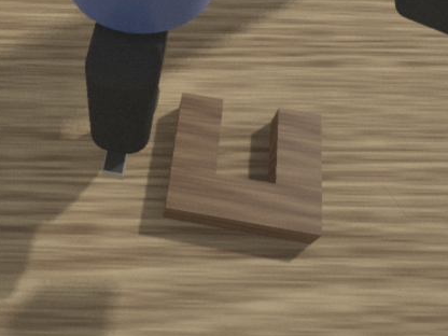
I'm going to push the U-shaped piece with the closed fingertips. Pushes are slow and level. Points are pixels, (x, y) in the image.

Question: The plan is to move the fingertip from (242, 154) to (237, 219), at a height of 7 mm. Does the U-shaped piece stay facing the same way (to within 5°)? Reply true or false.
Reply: true
